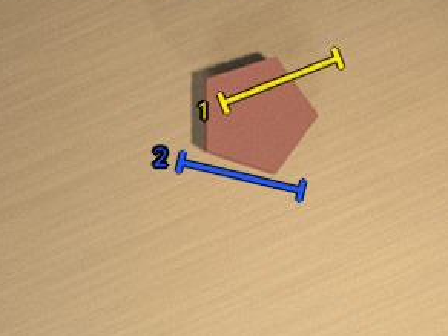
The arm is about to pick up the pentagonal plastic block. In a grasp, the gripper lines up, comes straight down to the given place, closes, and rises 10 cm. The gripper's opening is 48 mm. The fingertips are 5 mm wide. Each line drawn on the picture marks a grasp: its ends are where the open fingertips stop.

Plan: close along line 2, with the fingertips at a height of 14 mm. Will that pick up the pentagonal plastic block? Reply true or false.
false
